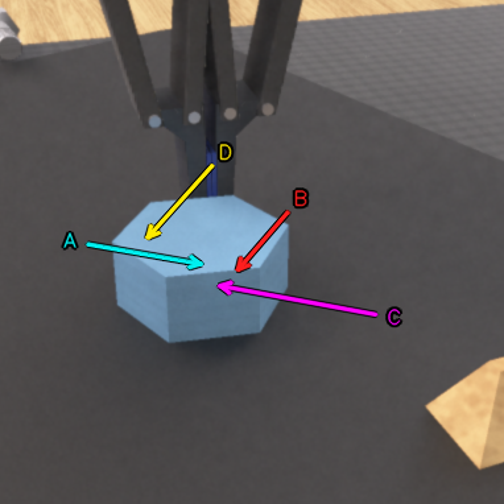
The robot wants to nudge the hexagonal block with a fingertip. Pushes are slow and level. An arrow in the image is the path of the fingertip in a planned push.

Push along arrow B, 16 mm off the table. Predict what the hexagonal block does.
It slides, and turns clockwise by about 30° (seen from above).
